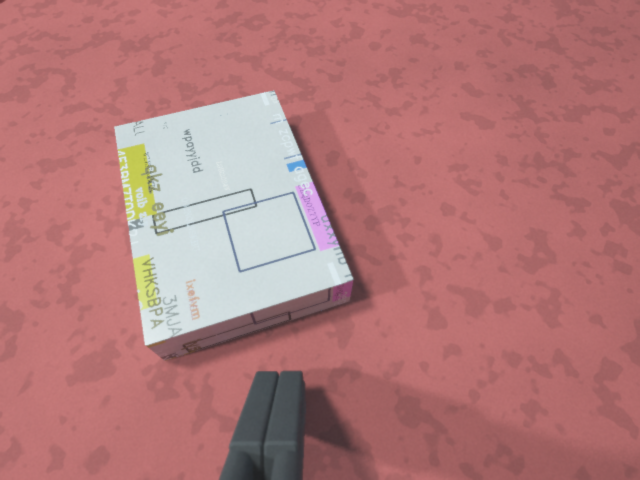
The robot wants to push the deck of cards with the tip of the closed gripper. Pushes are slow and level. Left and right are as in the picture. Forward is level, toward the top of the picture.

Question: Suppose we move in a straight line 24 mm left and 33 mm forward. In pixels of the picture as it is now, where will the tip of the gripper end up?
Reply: (207, 287)

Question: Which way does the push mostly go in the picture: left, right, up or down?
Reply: up

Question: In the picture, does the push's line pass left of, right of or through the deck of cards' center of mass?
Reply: Left of it

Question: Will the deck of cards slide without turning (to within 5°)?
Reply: No.
